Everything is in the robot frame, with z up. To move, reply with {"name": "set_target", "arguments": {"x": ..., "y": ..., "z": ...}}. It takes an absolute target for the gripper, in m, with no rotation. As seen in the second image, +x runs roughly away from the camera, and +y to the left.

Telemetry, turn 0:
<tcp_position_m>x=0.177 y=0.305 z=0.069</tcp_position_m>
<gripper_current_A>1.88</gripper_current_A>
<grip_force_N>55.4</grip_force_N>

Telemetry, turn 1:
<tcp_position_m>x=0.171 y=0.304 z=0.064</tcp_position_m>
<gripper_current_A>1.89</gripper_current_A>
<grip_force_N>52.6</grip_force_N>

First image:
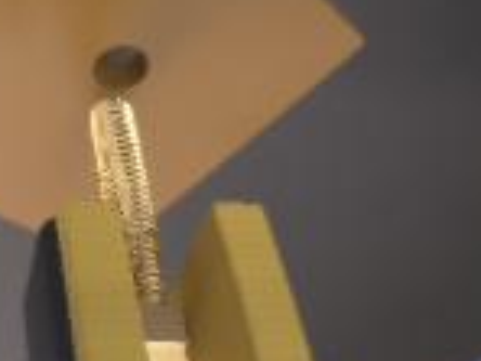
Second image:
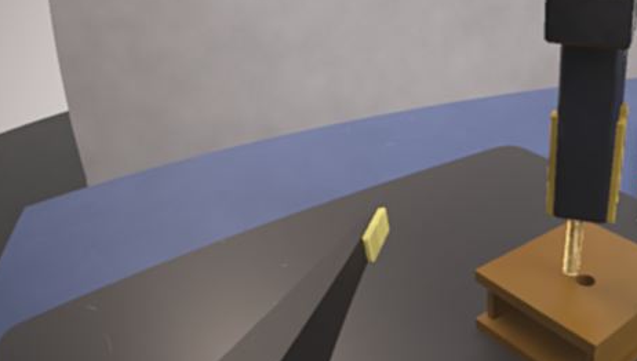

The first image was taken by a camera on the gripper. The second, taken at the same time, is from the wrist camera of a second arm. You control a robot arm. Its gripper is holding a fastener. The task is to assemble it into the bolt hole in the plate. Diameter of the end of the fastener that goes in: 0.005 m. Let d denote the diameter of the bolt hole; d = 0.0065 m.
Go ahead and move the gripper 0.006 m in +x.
{"name": "set_target", "arguments": {"x": 0.177, "y": 0.304, "z": 0.064}}

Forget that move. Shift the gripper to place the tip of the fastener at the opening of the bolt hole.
{"name": "set_target", "arguments": {"x": 0.170, "y": 0.299, "z": 0.062}}

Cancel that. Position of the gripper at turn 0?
x=0.177 y=0.305 z=0.069
